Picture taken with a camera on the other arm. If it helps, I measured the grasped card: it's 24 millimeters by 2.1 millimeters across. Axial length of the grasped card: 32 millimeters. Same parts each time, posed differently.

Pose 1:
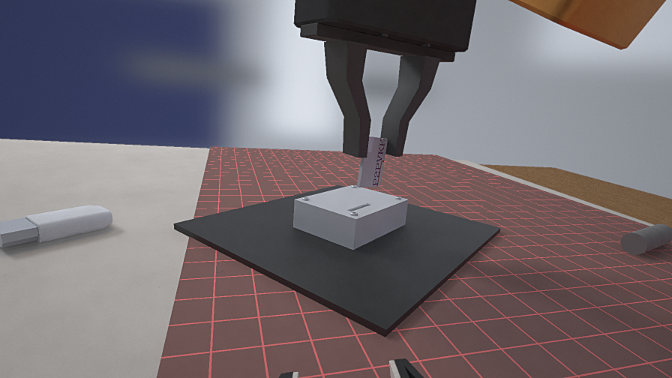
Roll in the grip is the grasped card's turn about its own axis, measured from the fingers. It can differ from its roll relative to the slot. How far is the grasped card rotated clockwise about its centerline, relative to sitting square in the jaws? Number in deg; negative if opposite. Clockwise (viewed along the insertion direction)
-15.0
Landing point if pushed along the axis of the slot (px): (366, 209)

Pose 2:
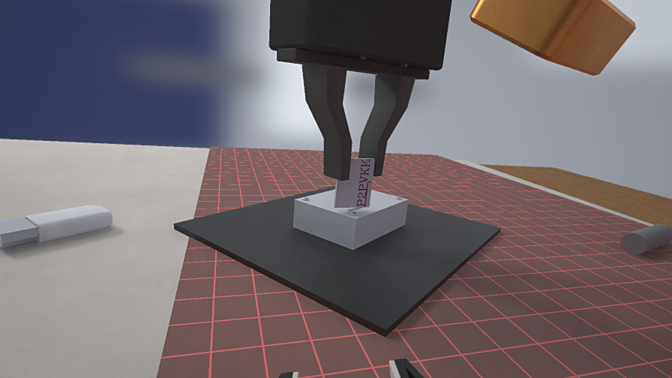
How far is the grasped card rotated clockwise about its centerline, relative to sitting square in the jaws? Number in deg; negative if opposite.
21.8
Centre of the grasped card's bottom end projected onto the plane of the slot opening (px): (351, 210)

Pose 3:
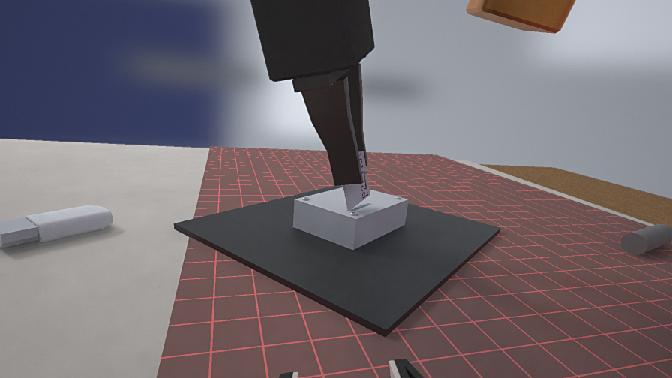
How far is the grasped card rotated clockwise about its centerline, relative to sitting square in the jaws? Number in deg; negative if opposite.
27.6
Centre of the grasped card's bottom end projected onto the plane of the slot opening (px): (358, 207)

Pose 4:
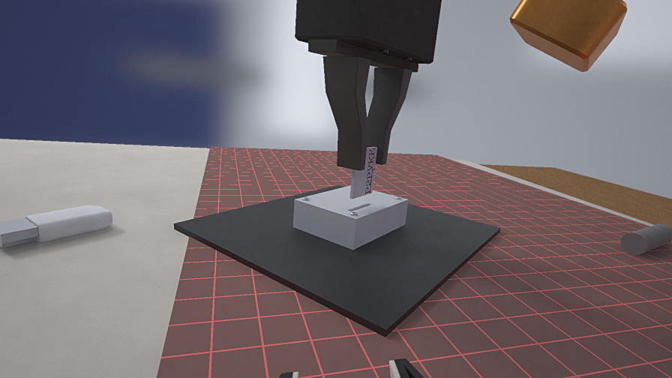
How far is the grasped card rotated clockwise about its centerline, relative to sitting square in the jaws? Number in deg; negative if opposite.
4.5
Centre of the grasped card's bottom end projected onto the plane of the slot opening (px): (360, 207)

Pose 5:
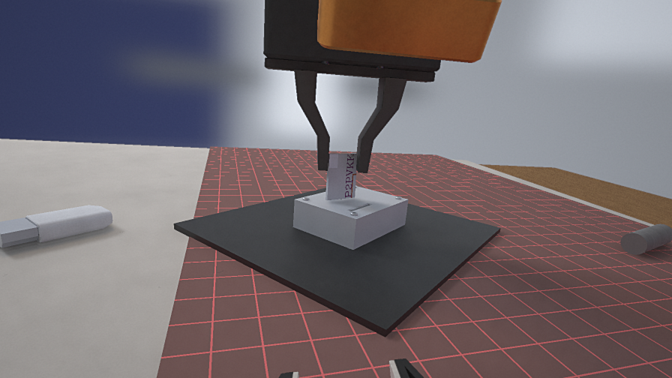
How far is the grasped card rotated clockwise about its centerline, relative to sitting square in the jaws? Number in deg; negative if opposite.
-30.8
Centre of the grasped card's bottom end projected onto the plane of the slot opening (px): (340, 200)

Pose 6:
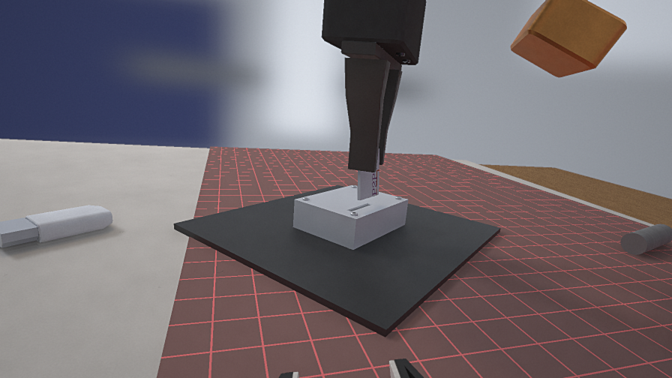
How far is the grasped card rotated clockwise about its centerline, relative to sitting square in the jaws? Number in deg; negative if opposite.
19.6
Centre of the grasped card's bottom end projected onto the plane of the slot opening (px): (367, 208)

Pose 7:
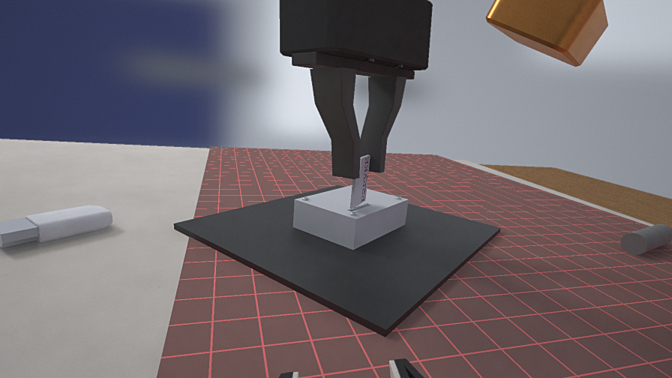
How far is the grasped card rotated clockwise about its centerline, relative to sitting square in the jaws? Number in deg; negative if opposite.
-13.4
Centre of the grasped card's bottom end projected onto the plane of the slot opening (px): (357, 207)

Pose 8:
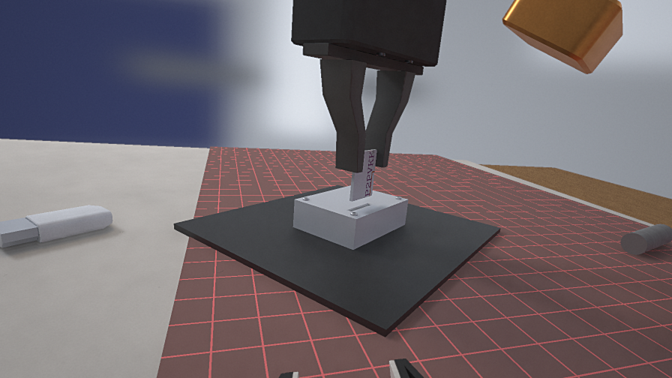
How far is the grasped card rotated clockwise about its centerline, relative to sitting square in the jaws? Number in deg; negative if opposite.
0.0
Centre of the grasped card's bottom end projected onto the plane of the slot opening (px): (360, 207)
